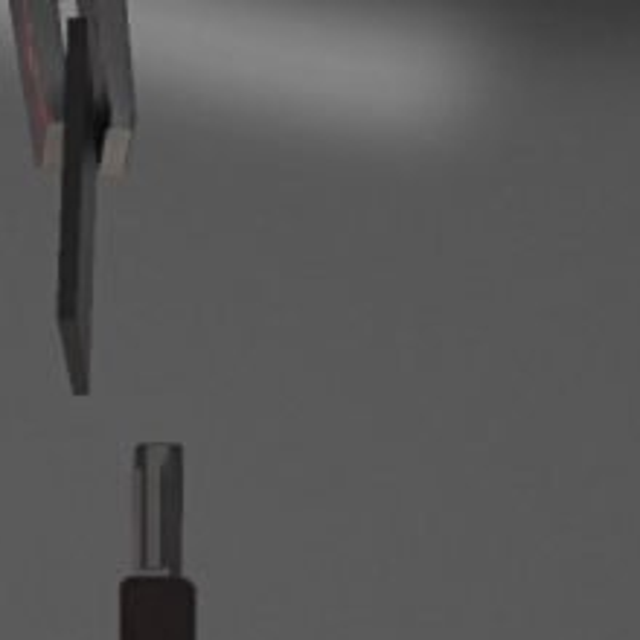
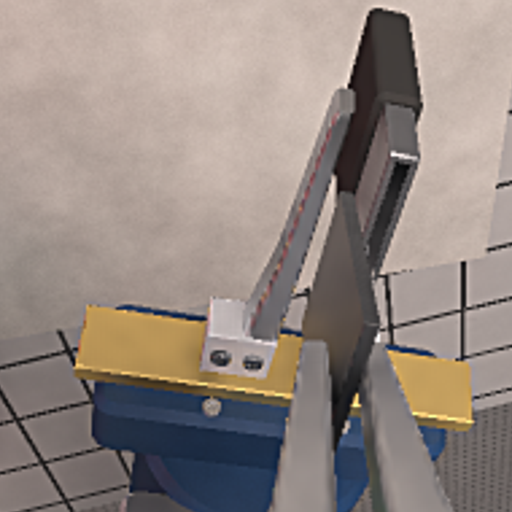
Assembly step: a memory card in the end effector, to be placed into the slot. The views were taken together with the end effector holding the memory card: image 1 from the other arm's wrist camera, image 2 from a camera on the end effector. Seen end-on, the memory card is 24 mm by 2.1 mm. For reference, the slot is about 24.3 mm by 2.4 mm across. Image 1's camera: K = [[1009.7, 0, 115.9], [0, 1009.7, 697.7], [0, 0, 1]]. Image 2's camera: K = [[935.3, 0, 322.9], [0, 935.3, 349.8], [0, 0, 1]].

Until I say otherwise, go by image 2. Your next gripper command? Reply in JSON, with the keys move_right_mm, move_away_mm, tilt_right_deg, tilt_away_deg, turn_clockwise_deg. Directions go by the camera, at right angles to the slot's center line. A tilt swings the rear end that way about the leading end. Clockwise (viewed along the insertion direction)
{"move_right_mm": 8.9, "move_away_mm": 2.3, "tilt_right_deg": -4, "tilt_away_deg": 8, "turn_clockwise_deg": -2}
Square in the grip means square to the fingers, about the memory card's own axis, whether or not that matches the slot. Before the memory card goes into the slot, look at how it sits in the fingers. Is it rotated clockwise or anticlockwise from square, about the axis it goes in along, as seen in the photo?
It's rotated clockwise from square.
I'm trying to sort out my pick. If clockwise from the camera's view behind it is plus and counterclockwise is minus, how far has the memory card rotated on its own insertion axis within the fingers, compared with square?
13°
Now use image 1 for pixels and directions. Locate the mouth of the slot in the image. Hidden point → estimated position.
[154, 457]
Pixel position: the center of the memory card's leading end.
[74, 362]
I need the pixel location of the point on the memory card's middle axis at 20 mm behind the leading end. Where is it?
[80, 190]
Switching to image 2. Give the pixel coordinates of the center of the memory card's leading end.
[326, 260]
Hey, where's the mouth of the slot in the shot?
[381, 224]
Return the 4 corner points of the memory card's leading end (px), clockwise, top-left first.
[339, 190], [353, 192], [314, 324], [301, 322]
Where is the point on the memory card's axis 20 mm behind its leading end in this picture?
[337, 341]
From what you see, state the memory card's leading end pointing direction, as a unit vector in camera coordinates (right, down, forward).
[-0.08, -0.62, 0.78]
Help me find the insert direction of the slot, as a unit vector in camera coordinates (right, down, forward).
[-0.01, -0.73, 0.69]
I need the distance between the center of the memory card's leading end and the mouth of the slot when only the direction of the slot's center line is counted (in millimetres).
11 mm
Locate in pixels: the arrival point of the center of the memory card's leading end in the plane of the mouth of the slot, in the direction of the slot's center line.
[325, 216]
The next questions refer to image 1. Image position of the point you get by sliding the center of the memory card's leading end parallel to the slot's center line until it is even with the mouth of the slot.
[74, 457]
